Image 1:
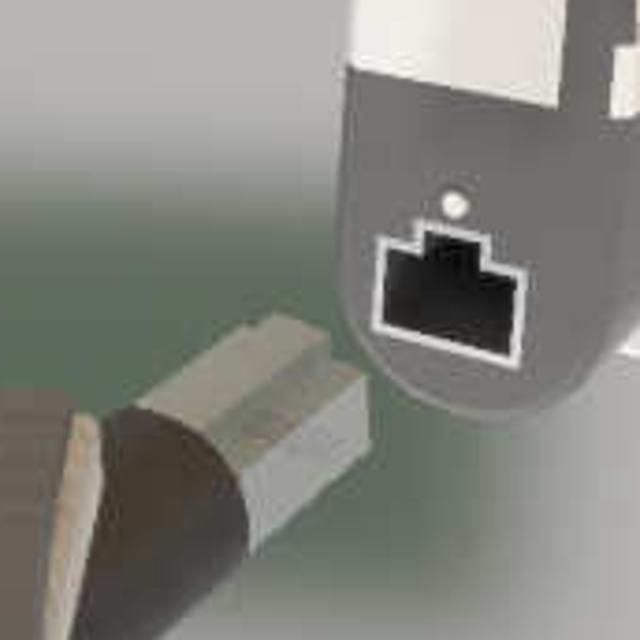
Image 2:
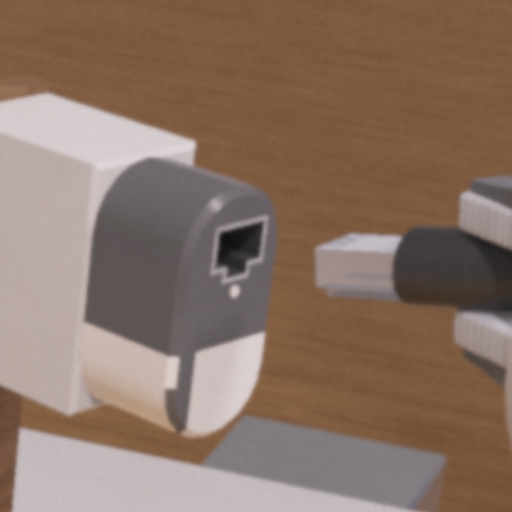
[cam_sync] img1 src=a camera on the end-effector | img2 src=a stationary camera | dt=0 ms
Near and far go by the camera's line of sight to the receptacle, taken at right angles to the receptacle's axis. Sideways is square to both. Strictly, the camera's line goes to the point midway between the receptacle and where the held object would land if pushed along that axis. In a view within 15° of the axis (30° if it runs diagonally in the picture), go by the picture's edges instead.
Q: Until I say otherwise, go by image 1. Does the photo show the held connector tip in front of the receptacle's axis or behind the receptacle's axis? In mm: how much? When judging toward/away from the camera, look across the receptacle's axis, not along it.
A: behind, 3.5 mm
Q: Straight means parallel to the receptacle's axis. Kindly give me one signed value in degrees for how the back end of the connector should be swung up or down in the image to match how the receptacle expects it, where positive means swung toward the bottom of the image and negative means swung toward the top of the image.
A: -1.7°
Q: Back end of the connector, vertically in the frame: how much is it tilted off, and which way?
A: 1.7°, down
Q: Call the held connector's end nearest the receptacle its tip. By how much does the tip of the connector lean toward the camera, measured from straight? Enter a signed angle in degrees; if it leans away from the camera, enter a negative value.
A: 14.2°
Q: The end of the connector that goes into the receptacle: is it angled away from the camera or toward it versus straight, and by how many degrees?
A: Toward the camera, 14.2°
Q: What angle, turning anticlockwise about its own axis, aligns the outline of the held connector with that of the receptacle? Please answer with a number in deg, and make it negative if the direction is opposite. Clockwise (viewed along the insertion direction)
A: -0.3
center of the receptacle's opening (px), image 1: (447, 301)
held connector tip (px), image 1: (307, 383)
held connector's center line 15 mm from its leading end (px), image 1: (175, 488)
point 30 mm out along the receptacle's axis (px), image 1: (266, 437)
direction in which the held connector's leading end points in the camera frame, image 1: [0.58, -0.29, 0.76]
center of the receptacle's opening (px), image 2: (239, 244)
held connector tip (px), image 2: (332, 260)
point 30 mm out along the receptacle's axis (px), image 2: (375, 293)
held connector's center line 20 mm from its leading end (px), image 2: (439, 266)
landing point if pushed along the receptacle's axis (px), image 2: (253, 232)
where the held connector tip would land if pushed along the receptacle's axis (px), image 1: (409, 309)
